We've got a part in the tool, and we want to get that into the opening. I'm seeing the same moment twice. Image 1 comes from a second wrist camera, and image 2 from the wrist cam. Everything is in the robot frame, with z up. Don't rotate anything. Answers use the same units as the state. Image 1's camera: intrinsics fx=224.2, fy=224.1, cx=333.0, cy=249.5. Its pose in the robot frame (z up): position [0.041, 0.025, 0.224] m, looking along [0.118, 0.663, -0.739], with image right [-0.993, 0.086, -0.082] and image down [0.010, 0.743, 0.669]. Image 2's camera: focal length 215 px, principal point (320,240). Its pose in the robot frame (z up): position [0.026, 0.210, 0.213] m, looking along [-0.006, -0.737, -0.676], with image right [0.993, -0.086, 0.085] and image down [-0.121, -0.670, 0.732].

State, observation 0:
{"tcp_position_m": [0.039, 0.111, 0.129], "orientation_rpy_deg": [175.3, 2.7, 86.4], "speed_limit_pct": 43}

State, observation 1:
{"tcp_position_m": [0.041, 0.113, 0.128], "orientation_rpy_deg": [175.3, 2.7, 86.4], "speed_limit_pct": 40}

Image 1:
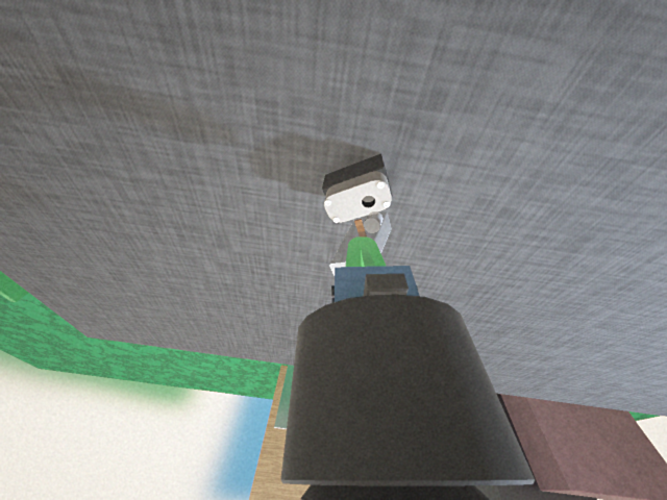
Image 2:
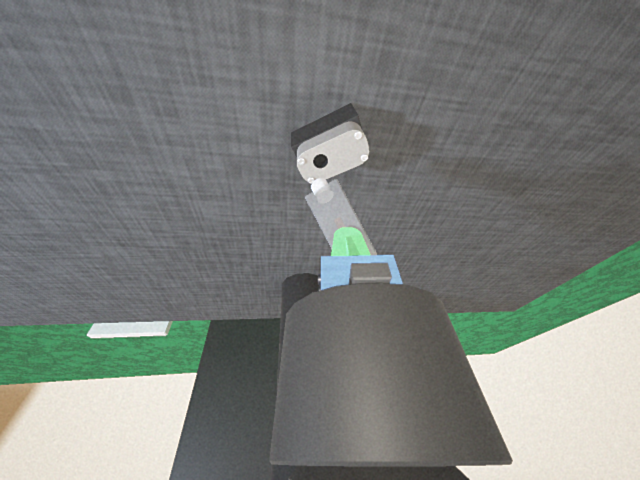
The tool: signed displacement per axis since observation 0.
[0.002, 0.002, -0.001]
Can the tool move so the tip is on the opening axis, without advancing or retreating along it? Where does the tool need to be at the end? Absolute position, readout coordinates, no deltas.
[0.045, 0.115, 0.128]
